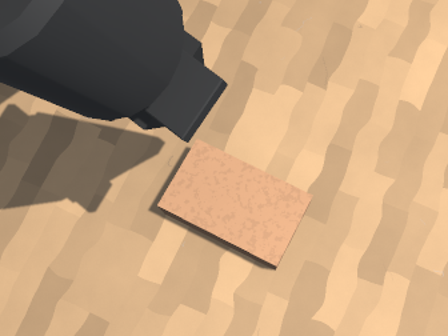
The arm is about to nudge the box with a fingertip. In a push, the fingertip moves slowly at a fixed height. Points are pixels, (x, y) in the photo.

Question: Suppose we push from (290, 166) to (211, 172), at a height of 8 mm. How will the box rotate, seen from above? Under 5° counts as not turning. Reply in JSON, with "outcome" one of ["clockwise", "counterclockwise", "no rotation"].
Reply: {"outcome": "counterclockwise"}
